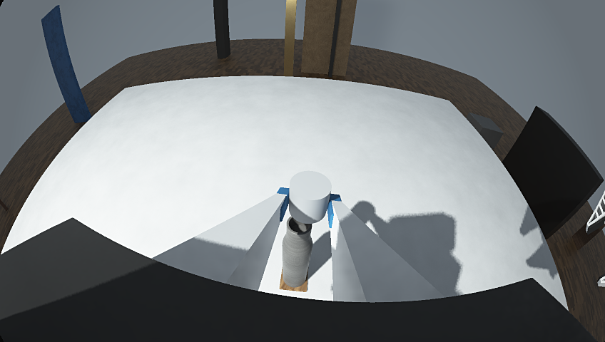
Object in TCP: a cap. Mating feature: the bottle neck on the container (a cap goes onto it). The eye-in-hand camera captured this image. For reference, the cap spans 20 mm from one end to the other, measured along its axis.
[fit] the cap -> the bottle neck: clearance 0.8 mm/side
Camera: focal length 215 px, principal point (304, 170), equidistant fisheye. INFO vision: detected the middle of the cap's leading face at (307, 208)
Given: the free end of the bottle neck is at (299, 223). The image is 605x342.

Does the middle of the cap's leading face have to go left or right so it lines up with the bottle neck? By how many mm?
4 mm left

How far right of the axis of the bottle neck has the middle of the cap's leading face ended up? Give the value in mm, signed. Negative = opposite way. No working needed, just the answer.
4

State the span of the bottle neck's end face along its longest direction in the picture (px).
26

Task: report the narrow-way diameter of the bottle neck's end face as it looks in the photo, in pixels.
21

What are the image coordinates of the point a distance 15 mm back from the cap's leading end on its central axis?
(309, 191)

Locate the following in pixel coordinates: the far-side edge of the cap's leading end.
(308, 195)

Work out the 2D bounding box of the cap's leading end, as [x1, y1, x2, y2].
[288, 195, 326, 224]

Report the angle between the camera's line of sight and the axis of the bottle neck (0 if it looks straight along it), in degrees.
36

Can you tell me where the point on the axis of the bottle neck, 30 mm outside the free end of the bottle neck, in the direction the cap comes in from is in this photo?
(302, 192)

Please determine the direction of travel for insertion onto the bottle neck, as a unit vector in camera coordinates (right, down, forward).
[-0.07, 0.76, 0.64]

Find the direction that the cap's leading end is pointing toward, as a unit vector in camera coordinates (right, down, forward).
[-0.07, 0.76, 0.64]

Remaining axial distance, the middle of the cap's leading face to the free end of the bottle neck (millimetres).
16 mm

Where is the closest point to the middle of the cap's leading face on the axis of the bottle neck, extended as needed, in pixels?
(300, 207)

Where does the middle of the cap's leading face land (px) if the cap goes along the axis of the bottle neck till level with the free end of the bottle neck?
(305, 224)
